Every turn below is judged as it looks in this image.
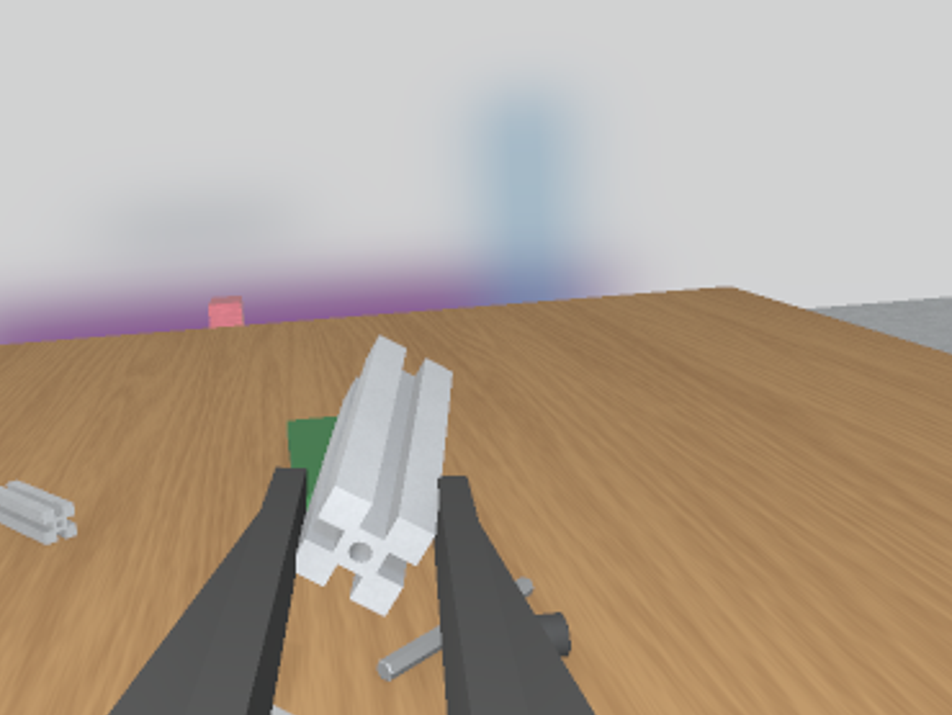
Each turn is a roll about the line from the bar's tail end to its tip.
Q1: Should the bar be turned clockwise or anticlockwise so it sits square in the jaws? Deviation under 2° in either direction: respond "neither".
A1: Anticlockwise
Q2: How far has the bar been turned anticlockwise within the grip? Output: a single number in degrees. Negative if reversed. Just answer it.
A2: -24
